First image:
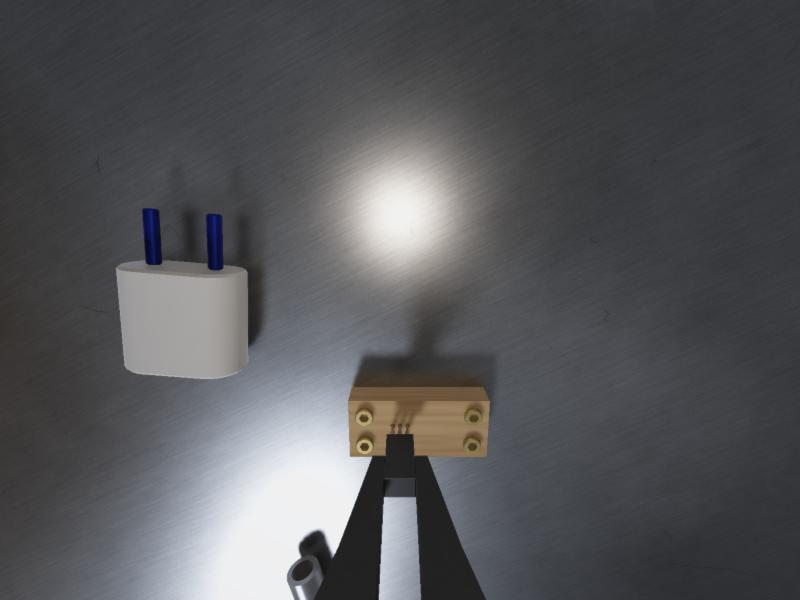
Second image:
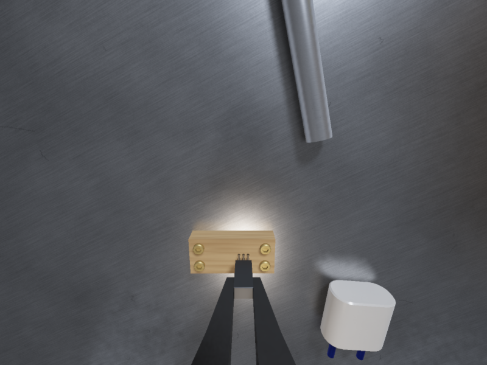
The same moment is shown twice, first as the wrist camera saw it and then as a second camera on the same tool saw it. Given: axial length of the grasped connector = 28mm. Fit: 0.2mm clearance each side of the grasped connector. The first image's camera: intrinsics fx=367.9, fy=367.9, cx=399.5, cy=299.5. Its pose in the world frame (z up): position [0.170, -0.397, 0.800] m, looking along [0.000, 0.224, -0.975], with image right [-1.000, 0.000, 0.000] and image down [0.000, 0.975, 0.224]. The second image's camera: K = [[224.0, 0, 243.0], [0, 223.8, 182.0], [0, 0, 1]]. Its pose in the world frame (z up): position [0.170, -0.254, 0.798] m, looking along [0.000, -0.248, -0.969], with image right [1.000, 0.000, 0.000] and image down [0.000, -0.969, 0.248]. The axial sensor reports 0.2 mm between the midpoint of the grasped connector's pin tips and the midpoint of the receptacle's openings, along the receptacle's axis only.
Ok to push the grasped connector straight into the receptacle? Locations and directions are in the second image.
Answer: Yes. It's lined up and straight, so push it straight in.
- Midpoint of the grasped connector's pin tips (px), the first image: [399, 429]
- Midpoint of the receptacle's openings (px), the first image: [400, 429]
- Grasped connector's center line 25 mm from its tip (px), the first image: [400, 480]
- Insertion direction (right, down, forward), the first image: [0.00, -0.22, 0.97]
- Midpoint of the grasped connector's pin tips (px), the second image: [243, 257]
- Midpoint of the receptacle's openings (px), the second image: [243, 257]
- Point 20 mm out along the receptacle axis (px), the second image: [243, 281]
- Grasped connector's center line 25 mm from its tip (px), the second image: [243, 288]
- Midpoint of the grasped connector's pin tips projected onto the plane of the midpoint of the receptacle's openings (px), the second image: [243, 257]
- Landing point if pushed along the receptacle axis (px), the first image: [399, 429]
